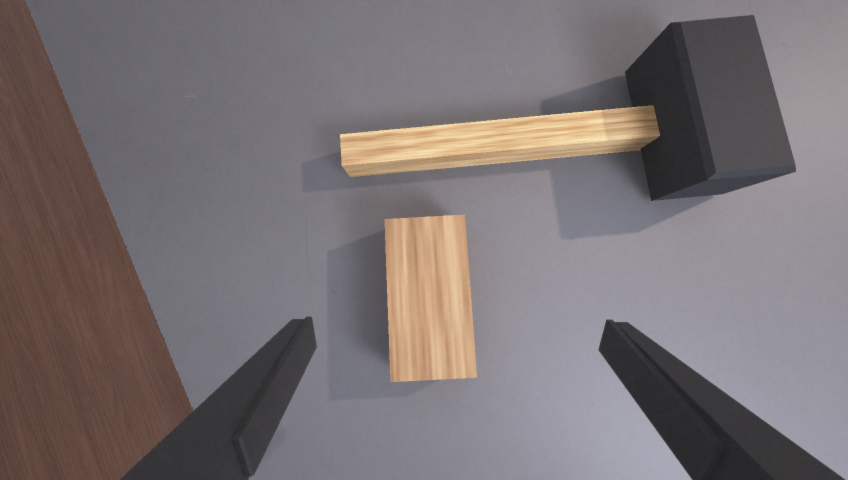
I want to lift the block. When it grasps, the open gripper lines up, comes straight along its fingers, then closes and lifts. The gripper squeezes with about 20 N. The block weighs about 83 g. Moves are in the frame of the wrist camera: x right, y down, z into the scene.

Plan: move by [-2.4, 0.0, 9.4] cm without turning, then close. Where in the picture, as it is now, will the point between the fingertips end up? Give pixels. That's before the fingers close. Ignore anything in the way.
[404, 289]

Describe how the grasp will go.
It's held firmly, and lifts cleanly.
